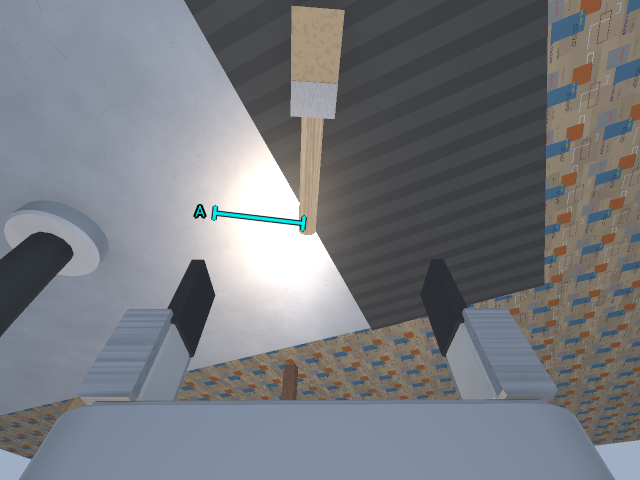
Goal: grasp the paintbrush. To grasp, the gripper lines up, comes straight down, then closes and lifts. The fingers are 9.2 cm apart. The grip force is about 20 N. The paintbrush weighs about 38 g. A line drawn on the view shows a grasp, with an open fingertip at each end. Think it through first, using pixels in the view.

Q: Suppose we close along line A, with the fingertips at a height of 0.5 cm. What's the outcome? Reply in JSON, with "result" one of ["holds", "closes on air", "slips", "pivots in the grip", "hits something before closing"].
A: Open fingertips: [214, 213] and [303, 223]
Way in: a finger hits the paintbrush at [306, 234].
Answer: {"result": "hits something before closing"}
